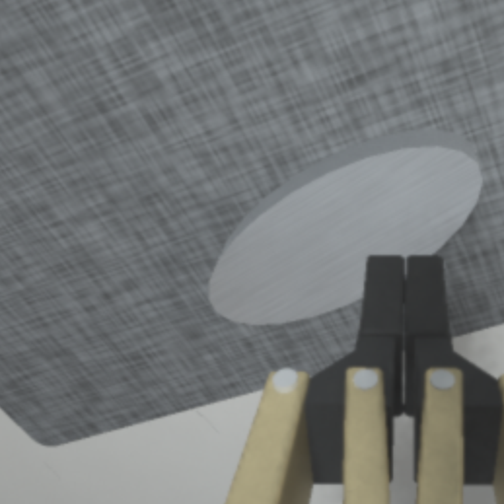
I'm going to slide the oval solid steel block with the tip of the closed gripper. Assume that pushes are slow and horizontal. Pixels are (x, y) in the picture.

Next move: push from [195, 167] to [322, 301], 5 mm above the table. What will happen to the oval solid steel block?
It slides, and turns counterclockwise by about 45° (seen from above).
